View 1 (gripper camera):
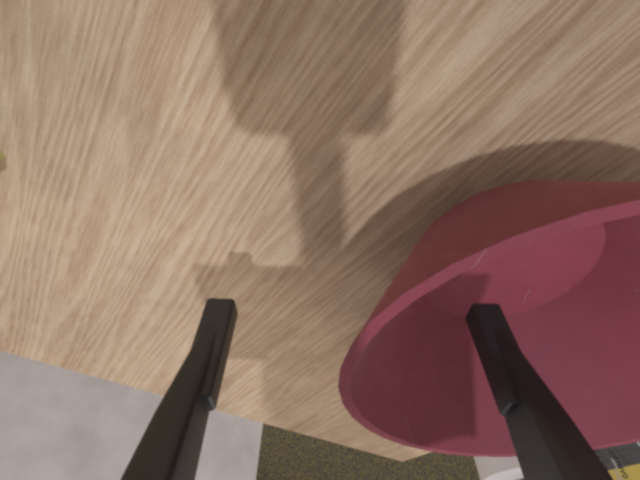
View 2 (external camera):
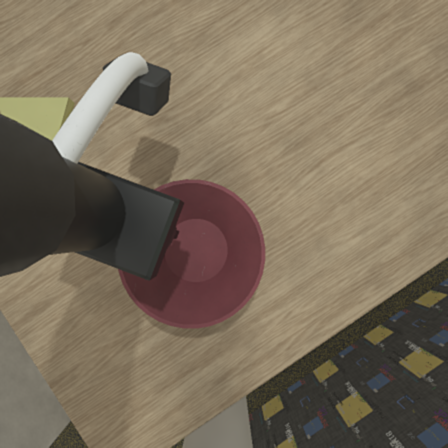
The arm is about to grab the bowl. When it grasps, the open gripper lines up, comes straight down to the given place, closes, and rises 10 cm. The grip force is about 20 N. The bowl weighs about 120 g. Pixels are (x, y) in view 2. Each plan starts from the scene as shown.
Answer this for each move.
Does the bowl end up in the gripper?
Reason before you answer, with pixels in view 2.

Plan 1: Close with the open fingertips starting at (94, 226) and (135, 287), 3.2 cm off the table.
Way in: a finger hits the bowl at (132, 293).
Answer: No.

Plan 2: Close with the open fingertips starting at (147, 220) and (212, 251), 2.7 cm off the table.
Way in: a finger hits the bowl at (135, 212).
Answer: No.
